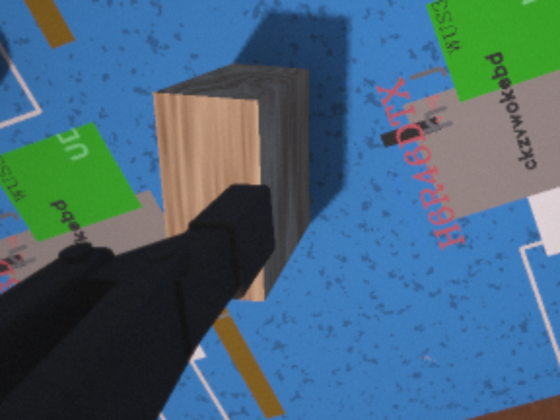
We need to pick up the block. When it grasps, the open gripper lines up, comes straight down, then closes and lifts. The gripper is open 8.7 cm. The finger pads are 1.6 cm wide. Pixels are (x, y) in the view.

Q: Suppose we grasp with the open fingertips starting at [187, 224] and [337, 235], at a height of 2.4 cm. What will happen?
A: It's held firmly, and lifts cleanly.
